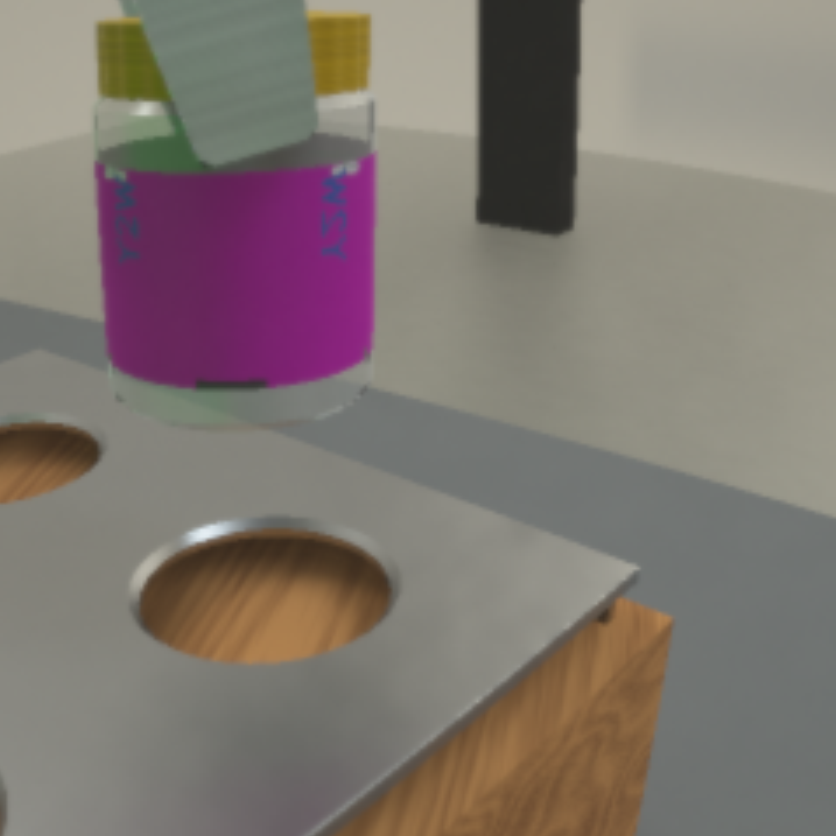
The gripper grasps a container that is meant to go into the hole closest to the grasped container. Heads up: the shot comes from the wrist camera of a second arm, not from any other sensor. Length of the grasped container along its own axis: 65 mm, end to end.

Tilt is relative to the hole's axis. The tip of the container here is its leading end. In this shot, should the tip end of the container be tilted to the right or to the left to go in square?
It should be tilted to the right.

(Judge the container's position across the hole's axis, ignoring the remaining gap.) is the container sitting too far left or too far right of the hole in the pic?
too far left

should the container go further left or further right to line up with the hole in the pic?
further right
